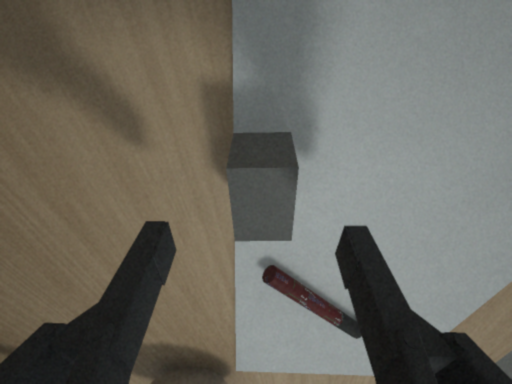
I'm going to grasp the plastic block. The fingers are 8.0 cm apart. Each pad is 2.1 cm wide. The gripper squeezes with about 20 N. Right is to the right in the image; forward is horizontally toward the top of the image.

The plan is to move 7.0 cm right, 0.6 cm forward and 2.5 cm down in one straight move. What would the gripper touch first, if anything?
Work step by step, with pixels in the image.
Path of the gripper's tip: (255, 238) to (385, 196)
Height above the table: 4.5 cm to 2.0 cm
After 3.0 cm, a finger hits the plastic block at (230, 203).
Answer: The plastic block
